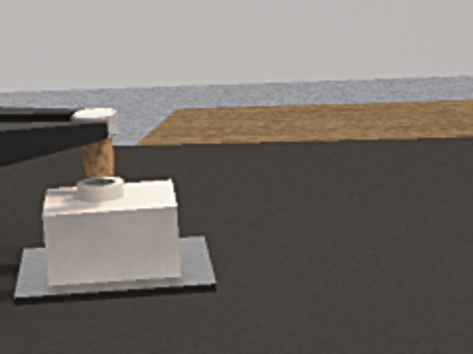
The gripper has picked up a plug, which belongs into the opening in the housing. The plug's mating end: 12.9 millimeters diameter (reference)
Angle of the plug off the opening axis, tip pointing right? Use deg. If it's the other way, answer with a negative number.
0
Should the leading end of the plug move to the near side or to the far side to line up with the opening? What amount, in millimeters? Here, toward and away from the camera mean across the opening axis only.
Hard to tell from this view: probably between 3.0 mm to the near side and 14.0 mm to the far side. A closer look or another angle would help.
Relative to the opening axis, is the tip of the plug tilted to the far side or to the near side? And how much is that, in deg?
0 degrees
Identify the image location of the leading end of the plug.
(99, 174)
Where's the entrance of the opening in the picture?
(99, 182)
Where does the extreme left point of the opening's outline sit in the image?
(83, 183)
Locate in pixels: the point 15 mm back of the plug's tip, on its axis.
(96, 140)
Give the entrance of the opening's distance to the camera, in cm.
65.0 cm
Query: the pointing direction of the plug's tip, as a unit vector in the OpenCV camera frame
[0.08, 0.97, 0.25]
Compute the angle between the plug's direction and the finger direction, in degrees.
93 degrees
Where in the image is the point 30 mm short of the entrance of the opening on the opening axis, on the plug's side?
(94, 112)
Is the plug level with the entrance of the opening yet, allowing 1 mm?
no
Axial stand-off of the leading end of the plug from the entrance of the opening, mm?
3.2 mm
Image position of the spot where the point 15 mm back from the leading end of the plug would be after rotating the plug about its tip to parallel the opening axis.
(96, 140)
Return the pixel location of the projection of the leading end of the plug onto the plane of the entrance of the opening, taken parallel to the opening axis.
(100, 182)
